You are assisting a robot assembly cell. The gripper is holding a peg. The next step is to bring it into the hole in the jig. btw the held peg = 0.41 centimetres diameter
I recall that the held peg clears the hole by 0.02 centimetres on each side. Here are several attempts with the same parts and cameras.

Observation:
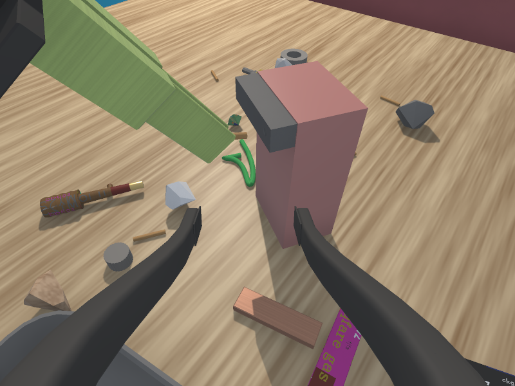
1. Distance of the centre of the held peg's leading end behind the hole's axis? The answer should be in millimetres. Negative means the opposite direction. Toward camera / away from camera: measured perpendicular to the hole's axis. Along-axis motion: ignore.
1.4

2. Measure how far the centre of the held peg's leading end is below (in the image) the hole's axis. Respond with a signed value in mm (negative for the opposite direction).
-0.5

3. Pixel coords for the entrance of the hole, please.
(264, 132)

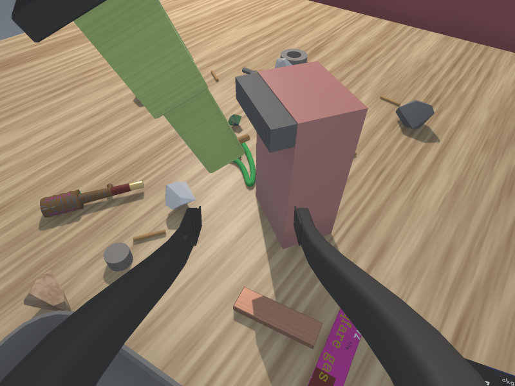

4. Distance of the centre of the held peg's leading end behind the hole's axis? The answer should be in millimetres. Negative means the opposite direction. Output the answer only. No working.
-4.1

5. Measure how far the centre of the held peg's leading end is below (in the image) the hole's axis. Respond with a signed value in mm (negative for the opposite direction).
0.6

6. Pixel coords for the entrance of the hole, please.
(264, 132)

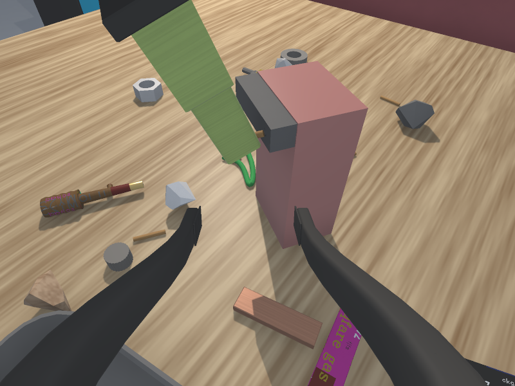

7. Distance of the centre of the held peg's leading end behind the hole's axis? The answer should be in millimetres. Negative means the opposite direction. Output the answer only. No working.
-0.9

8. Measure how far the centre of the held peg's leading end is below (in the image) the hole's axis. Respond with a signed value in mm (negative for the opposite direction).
0.6

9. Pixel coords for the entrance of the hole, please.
(264, 132)

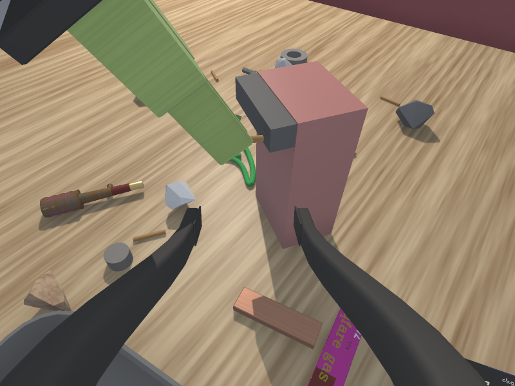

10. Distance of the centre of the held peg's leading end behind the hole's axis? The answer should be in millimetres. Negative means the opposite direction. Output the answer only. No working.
-5.8

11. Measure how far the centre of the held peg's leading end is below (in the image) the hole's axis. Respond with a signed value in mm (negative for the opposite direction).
3.5

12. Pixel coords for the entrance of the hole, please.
(264, 132)

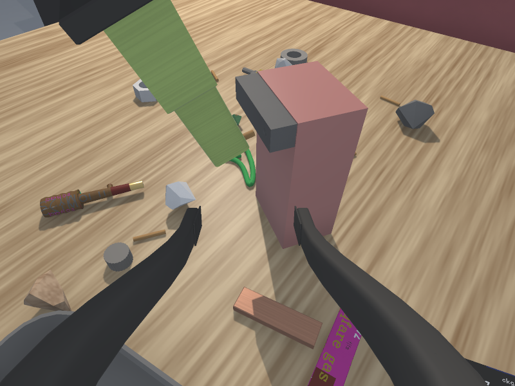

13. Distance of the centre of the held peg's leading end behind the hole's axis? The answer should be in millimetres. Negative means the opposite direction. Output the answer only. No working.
0.6

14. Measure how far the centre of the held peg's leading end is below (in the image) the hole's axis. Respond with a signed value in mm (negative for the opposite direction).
-1.0

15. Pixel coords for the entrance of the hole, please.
(264, 132)

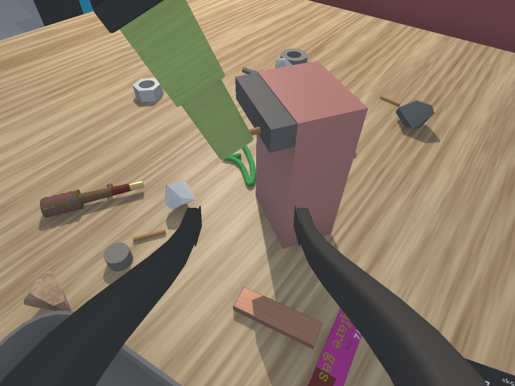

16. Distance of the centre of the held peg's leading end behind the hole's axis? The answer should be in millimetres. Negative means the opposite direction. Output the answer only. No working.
2.2

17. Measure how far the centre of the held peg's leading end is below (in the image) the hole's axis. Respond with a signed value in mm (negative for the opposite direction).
-1.9

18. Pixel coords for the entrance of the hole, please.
(264, 132)

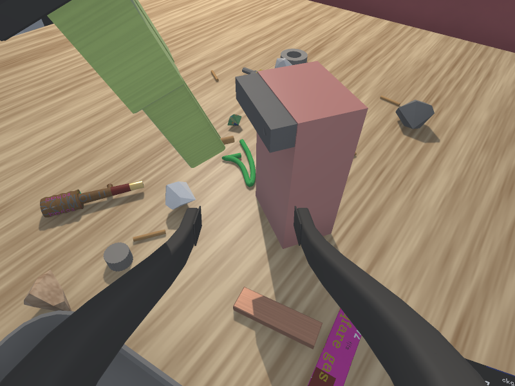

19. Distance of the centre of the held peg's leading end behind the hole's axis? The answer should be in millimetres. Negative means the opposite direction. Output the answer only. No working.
0.0

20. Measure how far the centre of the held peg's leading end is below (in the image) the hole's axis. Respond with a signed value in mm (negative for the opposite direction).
0.0

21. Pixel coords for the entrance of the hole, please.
(264, 132)

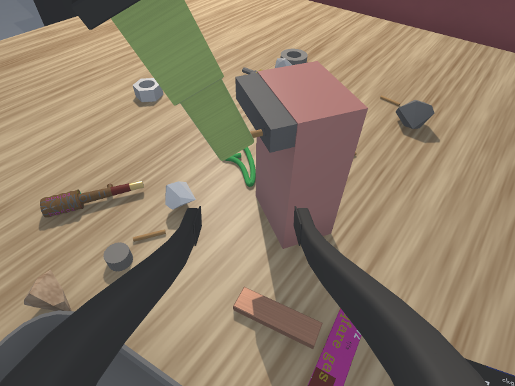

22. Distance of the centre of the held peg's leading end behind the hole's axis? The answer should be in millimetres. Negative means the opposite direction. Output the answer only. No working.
-0.1

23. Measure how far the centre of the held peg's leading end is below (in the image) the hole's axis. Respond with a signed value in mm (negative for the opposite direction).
-0.1

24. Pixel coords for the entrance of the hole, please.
(264, 132)
